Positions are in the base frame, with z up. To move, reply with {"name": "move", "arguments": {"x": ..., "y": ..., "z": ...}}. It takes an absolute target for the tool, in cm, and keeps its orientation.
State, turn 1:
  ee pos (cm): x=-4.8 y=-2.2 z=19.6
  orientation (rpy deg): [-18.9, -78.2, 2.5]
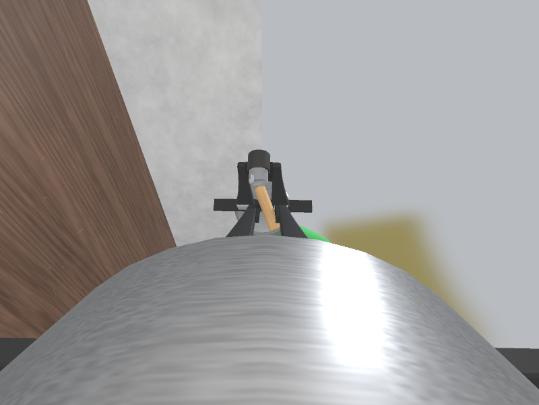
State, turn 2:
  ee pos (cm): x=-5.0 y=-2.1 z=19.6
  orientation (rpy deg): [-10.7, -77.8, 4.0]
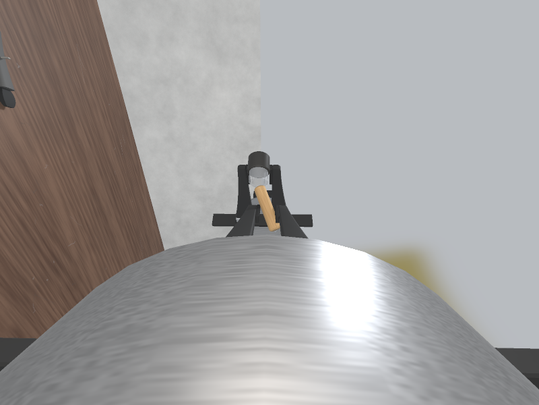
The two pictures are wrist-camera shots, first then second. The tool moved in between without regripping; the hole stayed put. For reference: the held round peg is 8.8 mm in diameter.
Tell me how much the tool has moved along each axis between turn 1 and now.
x=-0.2 y=0.1 z=0.0
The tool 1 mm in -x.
{"name": "move", "arguments": {"x": -5.1, "y": -2.1, "z": 19.6}}
